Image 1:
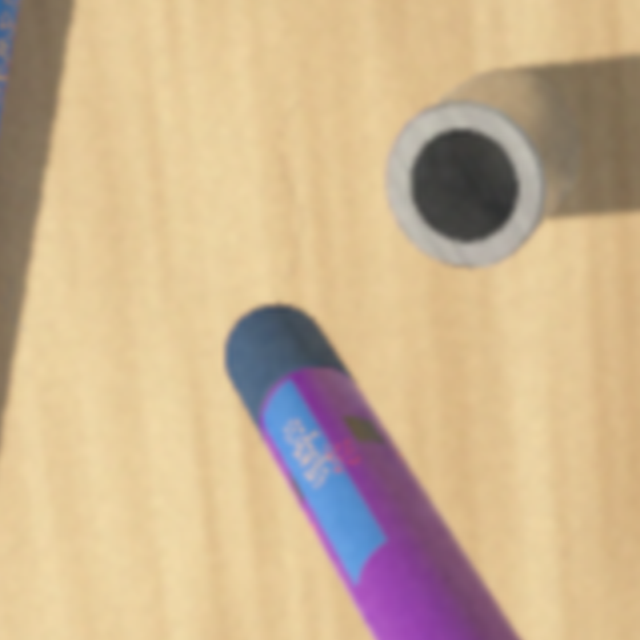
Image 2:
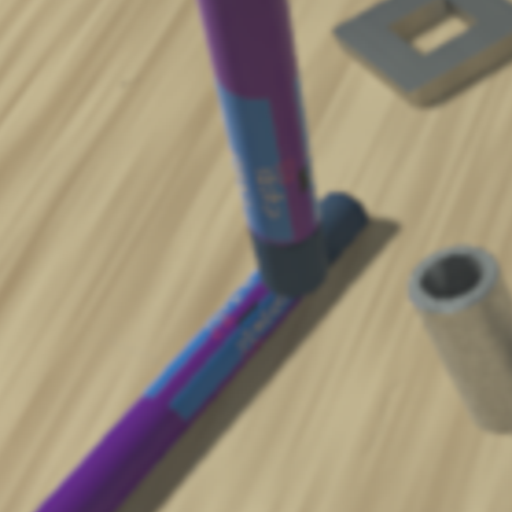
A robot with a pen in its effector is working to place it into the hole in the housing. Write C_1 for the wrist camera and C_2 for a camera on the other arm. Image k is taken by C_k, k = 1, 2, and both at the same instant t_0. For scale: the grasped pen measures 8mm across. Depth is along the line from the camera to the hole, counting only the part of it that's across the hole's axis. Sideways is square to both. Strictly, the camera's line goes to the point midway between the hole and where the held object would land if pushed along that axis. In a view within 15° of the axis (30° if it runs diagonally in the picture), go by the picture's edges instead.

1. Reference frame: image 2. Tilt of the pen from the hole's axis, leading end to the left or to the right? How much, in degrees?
10 deg left

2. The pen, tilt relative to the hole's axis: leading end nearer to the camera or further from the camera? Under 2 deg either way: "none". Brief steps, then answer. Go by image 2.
If it were straight, the pen would be seen about 49° from end-on
It's seen about 28° from end-on
Its back end leans 49 - 28 = 21° nearer to the camera, so its leading end points further from the camera
=> Further

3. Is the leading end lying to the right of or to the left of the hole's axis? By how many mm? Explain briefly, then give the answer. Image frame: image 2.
Leading end at (294, 273), hole at (452, 276)
Gap along the axis ≈ 11.6 mm
Pushed straight in, it lands at (329, 332)
Its miss has a component of 134.8 px to the left
Scale that way ≈ 7.92 px/mm
Offset = 134.8 / 7.92 = 17.0 mm
=> 17.0 mm left
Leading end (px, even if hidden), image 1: (273, 351)
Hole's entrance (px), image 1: (464, 185)
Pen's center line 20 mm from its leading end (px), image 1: (331, 448)
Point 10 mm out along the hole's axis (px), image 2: (427, 225)
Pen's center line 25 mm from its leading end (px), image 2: (275, 169)
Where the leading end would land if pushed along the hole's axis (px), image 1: (301, 326)

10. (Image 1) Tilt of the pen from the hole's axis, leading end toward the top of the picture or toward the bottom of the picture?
Up
